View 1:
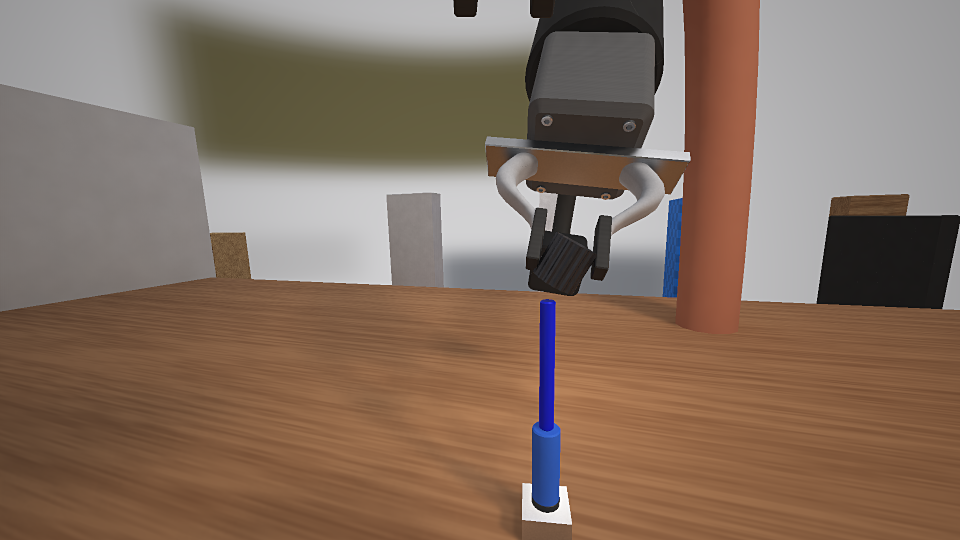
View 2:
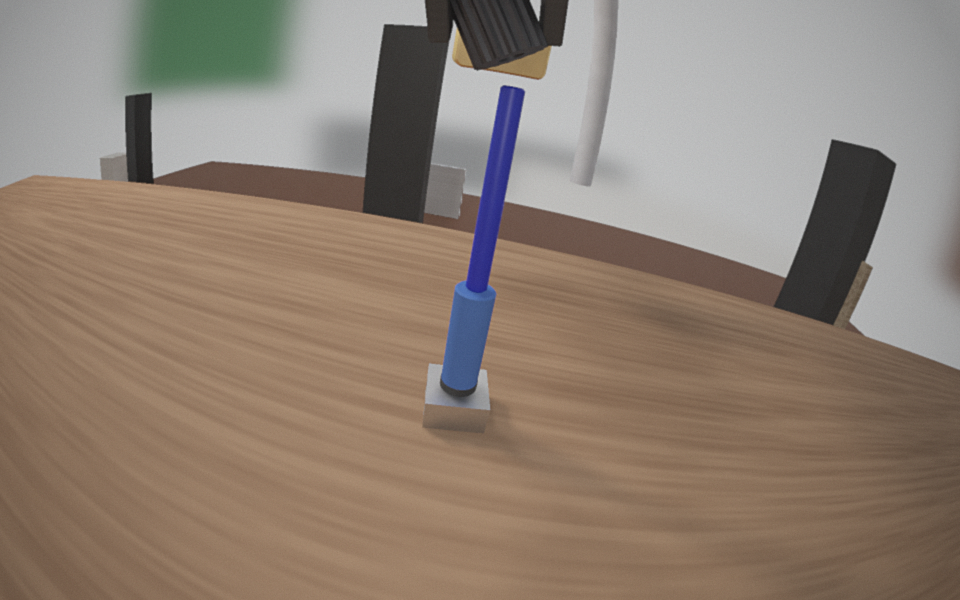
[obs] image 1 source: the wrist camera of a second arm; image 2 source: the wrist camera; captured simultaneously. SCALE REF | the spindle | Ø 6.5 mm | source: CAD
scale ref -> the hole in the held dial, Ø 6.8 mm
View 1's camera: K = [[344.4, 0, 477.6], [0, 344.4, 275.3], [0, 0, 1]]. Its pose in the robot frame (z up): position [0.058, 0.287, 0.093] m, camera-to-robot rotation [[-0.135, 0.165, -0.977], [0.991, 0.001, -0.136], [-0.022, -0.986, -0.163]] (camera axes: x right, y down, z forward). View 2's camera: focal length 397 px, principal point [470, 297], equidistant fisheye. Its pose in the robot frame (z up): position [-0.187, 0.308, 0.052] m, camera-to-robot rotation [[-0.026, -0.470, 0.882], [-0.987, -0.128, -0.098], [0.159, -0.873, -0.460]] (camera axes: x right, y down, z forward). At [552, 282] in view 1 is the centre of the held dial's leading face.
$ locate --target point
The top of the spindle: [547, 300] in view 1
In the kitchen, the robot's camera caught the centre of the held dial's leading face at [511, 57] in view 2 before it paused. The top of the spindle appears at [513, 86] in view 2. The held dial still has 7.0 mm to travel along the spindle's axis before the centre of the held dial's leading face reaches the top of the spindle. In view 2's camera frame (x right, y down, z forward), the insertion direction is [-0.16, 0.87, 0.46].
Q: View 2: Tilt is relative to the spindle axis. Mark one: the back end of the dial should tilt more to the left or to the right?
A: right

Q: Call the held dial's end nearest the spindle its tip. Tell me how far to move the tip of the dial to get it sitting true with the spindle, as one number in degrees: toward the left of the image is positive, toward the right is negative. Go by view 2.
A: 30°

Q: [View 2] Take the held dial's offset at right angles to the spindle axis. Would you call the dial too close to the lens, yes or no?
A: Yes

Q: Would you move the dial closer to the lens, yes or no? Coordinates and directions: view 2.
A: No
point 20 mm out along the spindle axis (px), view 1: [548, 252]
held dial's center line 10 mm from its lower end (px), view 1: [565, 261]
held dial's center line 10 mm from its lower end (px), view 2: [496, 21]
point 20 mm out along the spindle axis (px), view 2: [526, 14]
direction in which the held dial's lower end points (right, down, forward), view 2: [0.35, 0.85, 0.40]
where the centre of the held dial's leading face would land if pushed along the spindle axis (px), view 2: [506, 84]
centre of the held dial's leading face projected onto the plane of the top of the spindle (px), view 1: [552, 298]

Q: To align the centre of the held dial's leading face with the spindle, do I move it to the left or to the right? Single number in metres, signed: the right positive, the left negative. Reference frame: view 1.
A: -0.0019

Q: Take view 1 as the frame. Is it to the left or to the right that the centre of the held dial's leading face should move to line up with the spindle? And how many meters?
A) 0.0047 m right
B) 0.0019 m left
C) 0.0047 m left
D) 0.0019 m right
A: B
